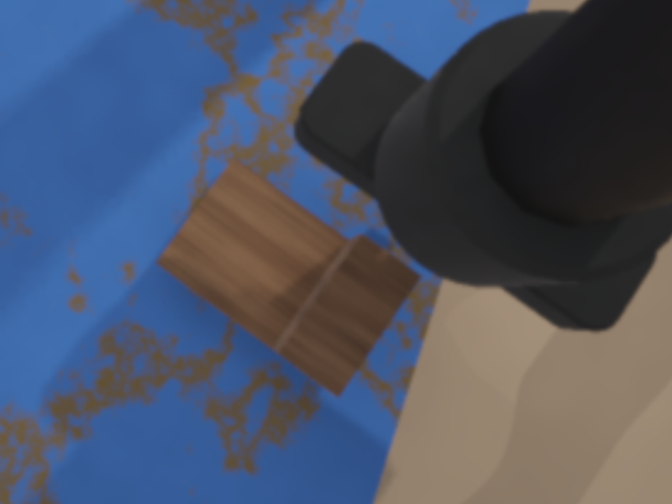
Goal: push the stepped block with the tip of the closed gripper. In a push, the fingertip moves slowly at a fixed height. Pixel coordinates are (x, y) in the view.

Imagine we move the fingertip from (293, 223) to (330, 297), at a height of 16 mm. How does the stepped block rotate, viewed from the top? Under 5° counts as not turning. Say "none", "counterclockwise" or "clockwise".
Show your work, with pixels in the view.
In the view, it goes mostly down.
The center of mass is at (309, 291).
The push's line passes right of the center of mass.
Pushing down, right of the center of mass, turns it clockwise.
Answer: clockwise
